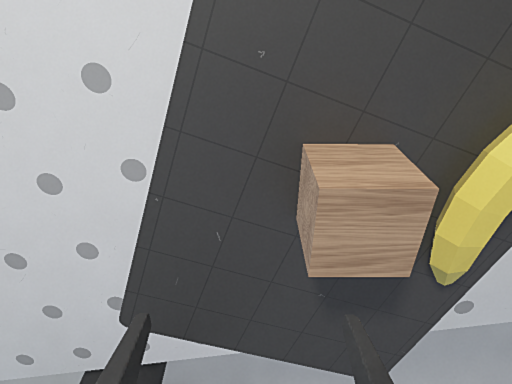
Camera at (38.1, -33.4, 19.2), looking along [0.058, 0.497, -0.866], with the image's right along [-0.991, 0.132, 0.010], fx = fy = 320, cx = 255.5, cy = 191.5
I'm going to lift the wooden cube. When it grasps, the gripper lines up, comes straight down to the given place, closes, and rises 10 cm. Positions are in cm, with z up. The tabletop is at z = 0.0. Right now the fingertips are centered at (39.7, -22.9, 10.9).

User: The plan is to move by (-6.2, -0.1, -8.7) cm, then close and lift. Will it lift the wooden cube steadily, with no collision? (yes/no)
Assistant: yes

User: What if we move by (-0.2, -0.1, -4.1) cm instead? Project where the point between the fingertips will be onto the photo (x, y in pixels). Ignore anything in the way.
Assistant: (252, 249)

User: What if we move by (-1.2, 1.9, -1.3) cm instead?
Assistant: (280, 321)
